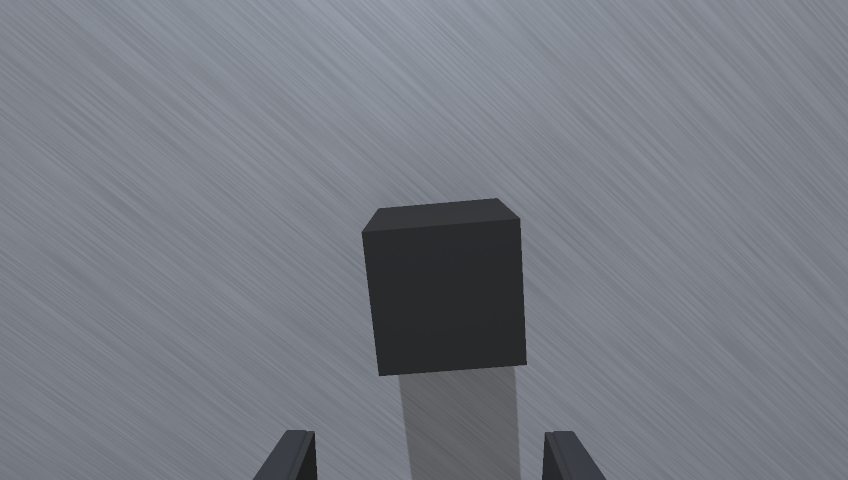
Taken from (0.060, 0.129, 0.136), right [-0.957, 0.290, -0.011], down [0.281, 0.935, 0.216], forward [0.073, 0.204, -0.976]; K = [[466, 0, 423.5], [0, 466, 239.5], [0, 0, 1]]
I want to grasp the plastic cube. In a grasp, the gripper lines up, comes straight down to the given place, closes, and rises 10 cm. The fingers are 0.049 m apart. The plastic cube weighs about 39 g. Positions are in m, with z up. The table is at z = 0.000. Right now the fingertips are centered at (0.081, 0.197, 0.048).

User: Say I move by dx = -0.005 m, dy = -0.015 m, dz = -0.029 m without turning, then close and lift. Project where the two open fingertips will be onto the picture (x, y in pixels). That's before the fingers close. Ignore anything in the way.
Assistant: (342, 341) and (522, 342)

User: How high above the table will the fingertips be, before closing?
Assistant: 0.019 m

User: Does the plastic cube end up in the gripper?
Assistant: Yes.
